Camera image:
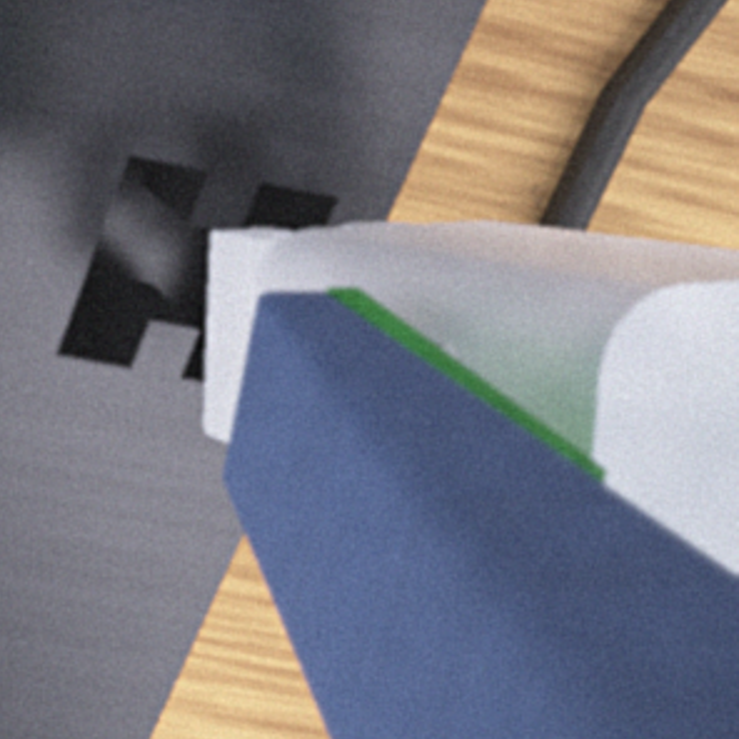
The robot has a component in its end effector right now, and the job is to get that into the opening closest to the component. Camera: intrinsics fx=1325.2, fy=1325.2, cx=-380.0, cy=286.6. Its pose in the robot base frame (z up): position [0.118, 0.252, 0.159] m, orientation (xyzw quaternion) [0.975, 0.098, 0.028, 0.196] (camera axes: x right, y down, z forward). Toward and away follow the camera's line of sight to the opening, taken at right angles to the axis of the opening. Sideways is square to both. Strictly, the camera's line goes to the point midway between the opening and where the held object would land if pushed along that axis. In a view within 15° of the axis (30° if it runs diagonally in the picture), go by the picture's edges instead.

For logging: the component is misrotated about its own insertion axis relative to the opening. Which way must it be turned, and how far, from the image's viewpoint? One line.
clockwise 12 degrees
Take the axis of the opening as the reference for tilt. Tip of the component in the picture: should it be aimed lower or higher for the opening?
higher
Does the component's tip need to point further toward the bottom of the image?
No
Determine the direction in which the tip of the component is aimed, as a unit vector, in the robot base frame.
[-0.10, -0.27, -0.96]
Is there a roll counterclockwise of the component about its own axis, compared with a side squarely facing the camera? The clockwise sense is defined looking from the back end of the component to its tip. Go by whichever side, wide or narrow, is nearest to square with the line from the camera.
yes
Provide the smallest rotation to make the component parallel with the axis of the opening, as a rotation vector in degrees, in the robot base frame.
[16, -6, 0]
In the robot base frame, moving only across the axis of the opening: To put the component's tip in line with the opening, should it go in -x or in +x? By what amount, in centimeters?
0.64 cm -x
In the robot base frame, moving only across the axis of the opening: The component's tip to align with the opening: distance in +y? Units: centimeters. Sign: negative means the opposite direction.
+0.01
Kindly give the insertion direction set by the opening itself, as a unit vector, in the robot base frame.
[0.00, 0.00, -1.00]
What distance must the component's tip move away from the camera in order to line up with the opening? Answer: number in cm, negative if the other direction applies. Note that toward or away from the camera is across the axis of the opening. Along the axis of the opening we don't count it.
-0.57
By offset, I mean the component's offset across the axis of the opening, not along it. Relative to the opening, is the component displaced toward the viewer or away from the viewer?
Away from the viewer
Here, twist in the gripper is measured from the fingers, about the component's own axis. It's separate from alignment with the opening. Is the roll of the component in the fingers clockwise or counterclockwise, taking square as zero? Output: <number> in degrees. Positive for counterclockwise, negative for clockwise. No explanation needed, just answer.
+1
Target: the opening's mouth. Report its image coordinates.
(194, 278)
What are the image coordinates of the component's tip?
(294, 325)
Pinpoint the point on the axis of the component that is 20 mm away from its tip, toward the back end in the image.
(465, 369)
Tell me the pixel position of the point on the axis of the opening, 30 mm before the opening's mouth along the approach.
(356, 427)
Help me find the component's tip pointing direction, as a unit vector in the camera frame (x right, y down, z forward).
[-0.16, -0.14, 0.98]
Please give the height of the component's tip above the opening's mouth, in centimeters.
0.81
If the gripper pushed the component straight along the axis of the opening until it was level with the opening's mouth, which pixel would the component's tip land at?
(254, 291)
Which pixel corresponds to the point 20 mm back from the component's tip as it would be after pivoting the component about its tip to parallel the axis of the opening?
(418, 431)
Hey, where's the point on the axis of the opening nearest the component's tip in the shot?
(230, 311)
